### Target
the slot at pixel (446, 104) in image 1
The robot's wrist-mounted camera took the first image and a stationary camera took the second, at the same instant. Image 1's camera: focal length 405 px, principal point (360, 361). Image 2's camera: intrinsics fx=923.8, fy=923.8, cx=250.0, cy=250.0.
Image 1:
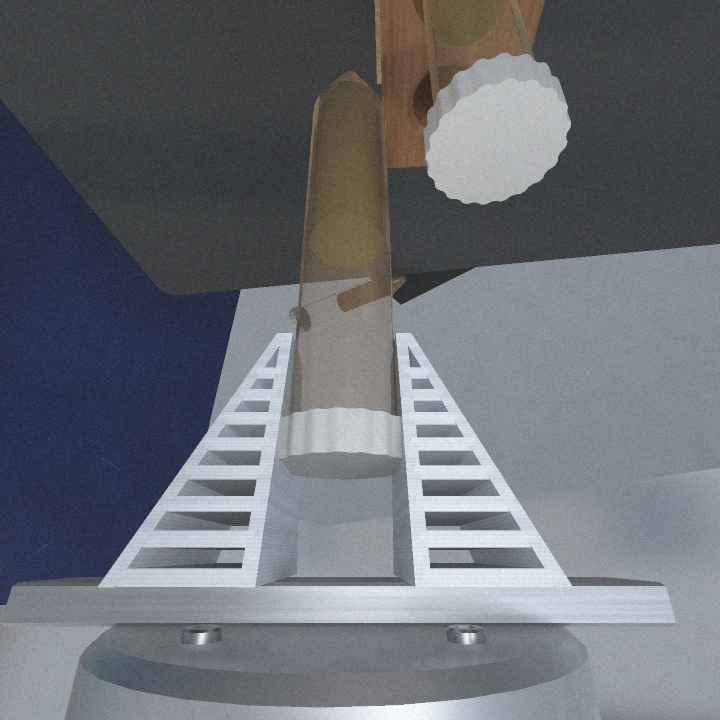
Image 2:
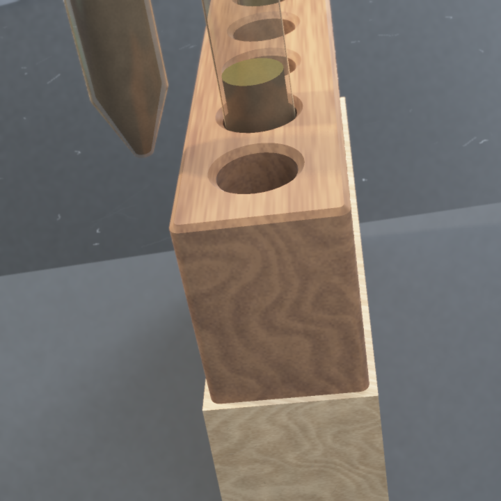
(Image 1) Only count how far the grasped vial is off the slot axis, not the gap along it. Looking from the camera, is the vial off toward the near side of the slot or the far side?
Near side

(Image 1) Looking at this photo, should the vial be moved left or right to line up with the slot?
It should be moved right.
